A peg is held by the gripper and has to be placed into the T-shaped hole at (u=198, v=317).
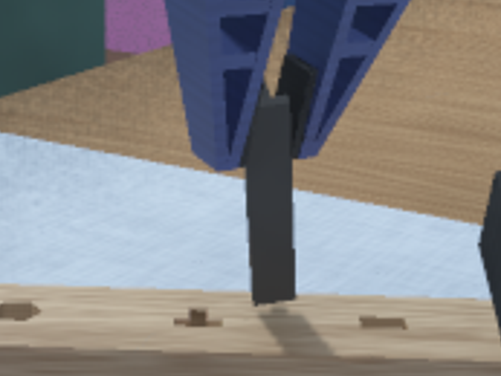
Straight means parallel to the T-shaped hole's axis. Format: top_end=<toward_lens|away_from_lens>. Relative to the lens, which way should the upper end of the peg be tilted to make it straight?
top_end=away_from_lens

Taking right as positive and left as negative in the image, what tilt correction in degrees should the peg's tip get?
-4.7°

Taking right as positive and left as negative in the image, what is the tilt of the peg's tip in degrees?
4.7°

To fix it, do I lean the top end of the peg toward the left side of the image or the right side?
Right side

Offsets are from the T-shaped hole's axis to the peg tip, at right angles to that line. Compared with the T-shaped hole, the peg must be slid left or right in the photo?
Left

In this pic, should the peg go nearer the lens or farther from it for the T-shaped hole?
Nearer

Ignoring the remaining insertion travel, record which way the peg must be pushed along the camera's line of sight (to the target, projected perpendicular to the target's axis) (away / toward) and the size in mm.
Toward, 7 mm
